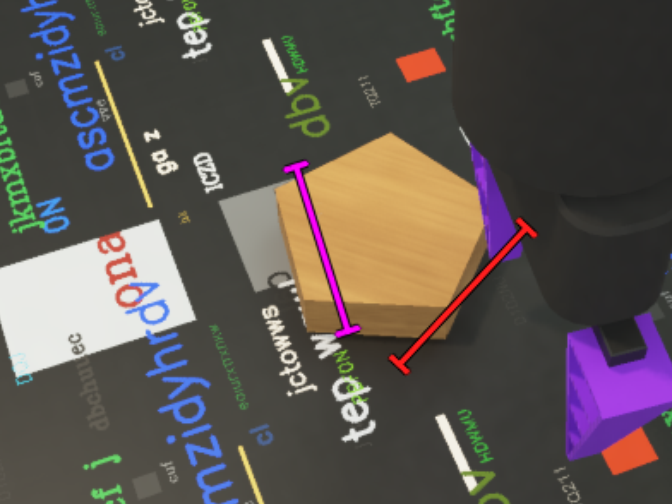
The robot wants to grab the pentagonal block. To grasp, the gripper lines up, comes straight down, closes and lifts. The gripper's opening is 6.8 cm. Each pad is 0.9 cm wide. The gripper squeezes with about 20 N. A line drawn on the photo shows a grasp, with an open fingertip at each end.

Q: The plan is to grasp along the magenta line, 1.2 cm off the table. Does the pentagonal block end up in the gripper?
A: Yes.
